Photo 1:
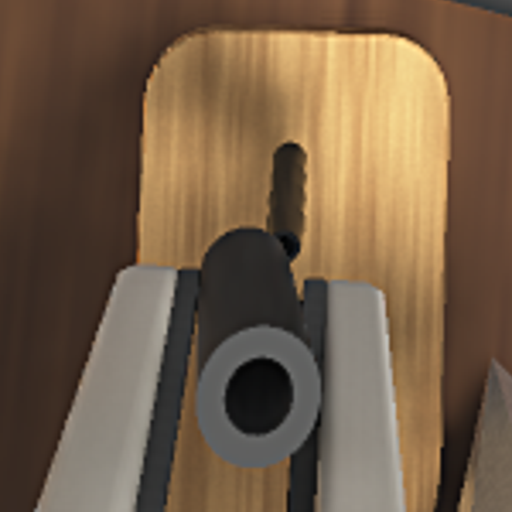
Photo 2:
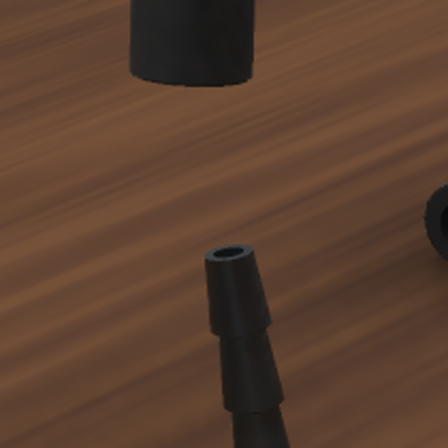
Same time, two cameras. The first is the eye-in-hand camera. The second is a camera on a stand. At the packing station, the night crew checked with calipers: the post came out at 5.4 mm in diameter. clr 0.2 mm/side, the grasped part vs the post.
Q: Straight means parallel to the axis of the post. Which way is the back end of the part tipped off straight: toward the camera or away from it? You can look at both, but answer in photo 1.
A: The back end is tipped toward the camera.
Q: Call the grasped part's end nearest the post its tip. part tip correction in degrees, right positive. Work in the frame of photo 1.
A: 5
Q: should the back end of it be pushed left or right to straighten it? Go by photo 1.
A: left
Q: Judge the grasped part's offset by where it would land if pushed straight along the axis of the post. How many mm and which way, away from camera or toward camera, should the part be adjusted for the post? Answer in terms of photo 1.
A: 3.1 mm away from the camera.
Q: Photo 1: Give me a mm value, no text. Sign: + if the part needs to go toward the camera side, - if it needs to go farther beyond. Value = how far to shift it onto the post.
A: -3.1
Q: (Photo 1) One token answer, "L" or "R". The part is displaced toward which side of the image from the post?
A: L
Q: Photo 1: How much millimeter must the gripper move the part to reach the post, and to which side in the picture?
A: 4.4 mm to the right
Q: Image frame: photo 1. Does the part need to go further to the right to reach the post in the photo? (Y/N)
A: Y
